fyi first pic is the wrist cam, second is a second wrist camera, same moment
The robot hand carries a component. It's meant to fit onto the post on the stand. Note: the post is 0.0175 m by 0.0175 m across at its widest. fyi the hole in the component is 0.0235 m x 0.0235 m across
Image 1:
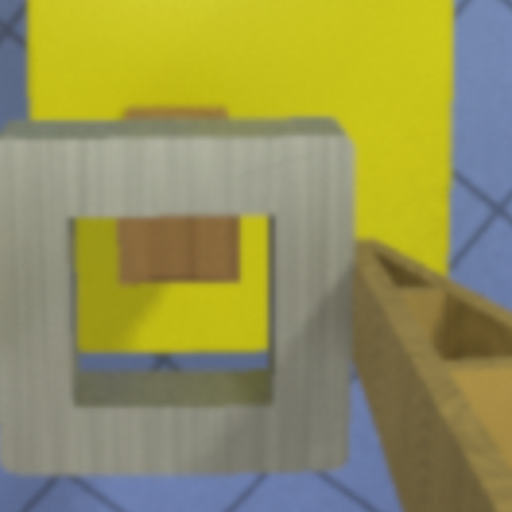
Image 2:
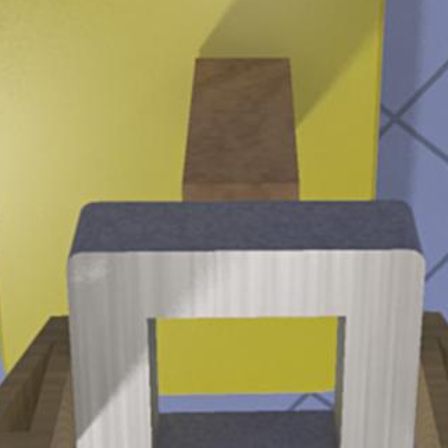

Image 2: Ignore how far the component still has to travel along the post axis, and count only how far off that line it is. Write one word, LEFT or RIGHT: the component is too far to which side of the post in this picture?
RIGHT
